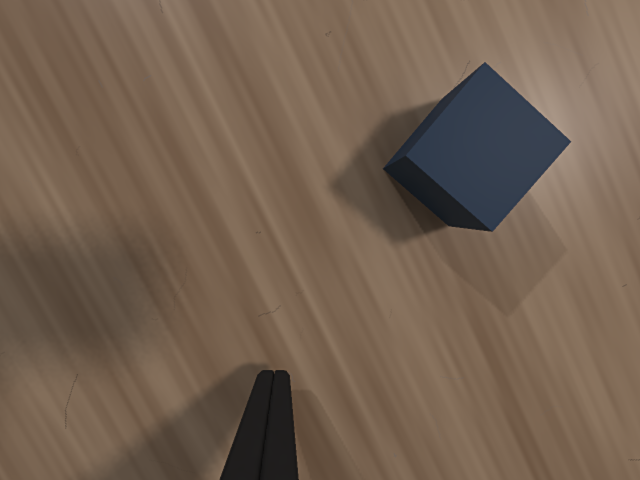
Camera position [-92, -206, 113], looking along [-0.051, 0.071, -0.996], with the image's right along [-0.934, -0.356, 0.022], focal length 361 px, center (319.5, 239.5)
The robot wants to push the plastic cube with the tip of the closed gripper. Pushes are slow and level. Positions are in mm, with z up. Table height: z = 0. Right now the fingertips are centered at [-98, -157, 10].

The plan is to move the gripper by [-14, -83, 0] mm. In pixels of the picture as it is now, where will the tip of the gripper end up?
[426, 121]

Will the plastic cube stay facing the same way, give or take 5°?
No

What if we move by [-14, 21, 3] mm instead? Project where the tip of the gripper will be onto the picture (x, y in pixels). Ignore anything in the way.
[295, 459]

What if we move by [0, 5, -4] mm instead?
[270, 381]
